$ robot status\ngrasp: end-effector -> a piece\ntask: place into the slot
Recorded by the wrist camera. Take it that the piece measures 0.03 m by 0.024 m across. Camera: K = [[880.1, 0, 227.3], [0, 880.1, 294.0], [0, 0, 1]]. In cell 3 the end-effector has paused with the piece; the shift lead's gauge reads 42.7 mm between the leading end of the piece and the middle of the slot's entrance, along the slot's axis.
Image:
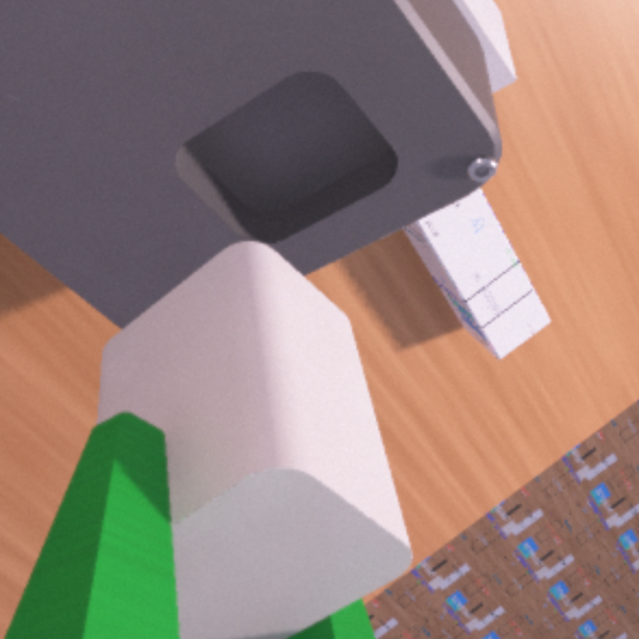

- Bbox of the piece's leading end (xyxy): [88, 228, 363, 438]
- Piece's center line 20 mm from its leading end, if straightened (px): (210, 466)
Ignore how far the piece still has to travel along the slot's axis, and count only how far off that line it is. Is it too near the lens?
Yes
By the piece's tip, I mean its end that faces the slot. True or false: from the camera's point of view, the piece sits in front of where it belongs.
True
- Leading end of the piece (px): (226, 343)
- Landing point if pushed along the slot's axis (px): (250, 156)
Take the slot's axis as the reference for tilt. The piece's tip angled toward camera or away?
away
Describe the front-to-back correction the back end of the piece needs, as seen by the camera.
Leaning away from the camera
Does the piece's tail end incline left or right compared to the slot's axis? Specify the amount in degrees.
9 deg right
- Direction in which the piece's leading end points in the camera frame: [-0.06, -0.61, 0.79]
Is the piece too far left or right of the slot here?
left
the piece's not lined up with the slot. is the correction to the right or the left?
to the right
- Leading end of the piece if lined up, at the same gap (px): (269, 353)
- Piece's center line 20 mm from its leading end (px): (236, 451)
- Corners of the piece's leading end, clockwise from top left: (88, 356), (250, 228), (363, 331), (206, 438)
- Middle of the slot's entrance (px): (285, 165)
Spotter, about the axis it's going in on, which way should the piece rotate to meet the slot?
Clockwise
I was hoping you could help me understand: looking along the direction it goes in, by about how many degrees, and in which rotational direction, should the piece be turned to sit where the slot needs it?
3° clockwise
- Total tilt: 12 deg
